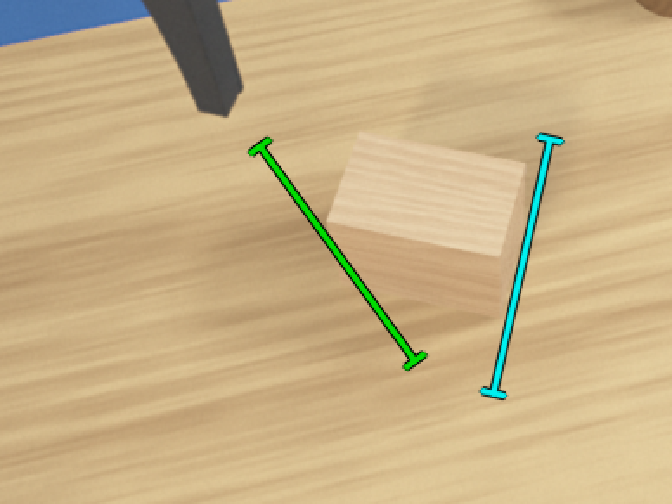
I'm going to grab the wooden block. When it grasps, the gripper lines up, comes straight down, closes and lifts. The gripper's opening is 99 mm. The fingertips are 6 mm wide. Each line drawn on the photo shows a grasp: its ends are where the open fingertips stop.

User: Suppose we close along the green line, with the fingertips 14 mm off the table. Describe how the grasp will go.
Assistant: It slips out as the fingers close.
